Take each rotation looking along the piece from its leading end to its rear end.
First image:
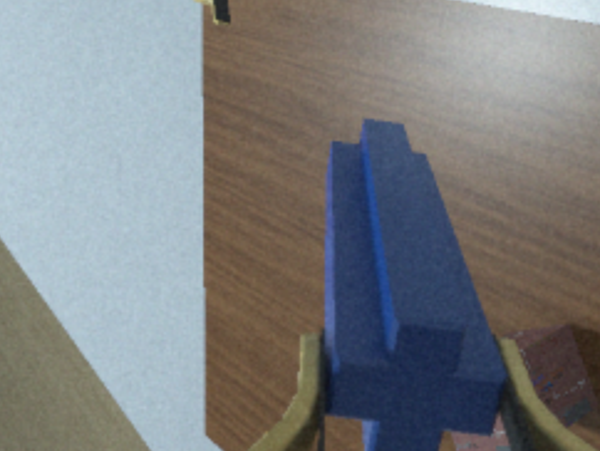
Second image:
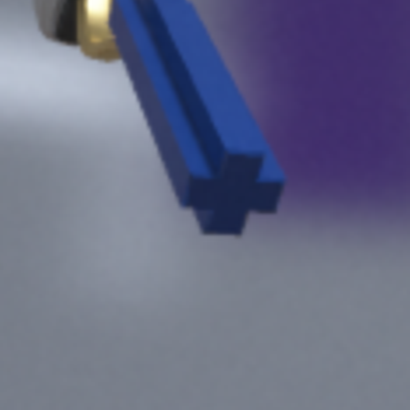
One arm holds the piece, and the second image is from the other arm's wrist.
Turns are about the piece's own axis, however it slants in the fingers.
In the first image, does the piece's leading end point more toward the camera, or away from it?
Away

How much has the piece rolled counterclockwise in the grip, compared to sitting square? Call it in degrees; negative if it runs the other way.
7

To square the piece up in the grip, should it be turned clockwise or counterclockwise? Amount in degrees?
Clockwise, 7 degrees

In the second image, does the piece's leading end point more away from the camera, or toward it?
Toward
